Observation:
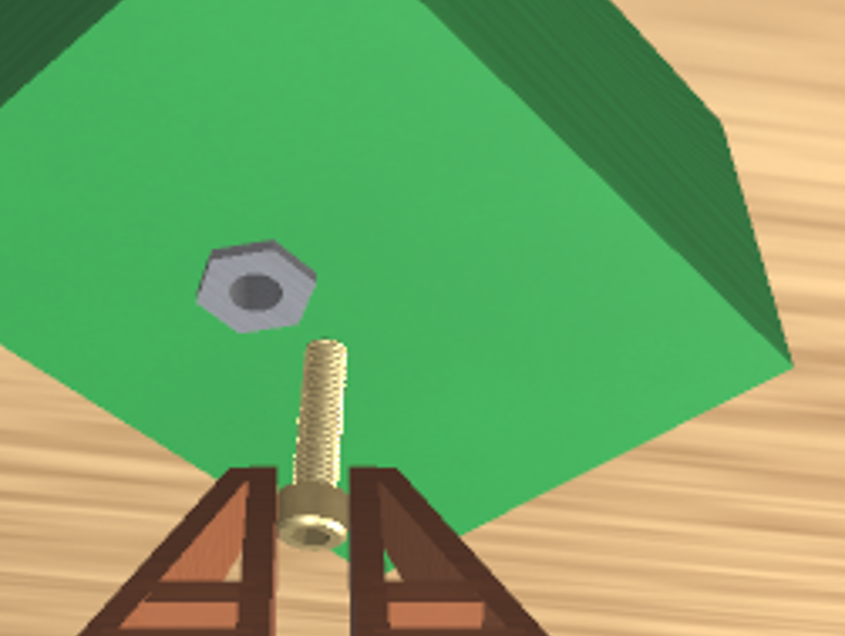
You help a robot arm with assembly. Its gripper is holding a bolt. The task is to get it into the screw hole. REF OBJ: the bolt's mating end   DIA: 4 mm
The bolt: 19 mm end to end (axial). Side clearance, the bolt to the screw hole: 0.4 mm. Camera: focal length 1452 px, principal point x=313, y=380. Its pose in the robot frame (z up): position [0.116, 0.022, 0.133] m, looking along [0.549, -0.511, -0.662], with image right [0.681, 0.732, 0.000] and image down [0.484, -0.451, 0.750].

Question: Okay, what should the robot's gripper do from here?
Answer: Tilt the bolt's tail end 4 degrees right and 9 degrees to the near side, pivoting on its tip. Move the bolt 6.6 mm left and 3.8 mm to the near side. Then push it straight in.
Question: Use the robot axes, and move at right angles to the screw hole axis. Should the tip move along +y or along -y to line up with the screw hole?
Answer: -y
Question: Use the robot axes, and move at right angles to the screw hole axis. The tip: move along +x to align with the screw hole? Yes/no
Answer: no
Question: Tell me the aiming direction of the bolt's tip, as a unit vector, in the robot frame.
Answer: [-0.06, 0.16, -0.98]
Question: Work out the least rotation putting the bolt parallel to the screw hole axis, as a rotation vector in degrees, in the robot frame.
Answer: [-9, -4, 0]
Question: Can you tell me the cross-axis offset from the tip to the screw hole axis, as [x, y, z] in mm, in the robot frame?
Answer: [-7.3, -2.1, 0.0]
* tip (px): x=326, y=349
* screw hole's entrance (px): x=255, y=293
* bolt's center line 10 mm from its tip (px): x=318, y=444
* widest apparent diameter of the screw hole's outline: 53 px
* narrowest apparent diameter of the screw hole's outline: 37 px
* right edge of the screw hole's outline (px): x=282, y=293
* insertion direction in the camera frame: [0.00, -0.75, 0.66]
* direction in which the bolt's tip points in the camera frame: [0.08, -0.84, 0.53]
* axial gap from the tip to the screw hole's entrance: 3.5 mm
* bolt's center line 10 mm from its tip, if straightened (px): x=327, y=434
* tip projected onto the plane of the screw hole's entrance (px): x=326, y=322
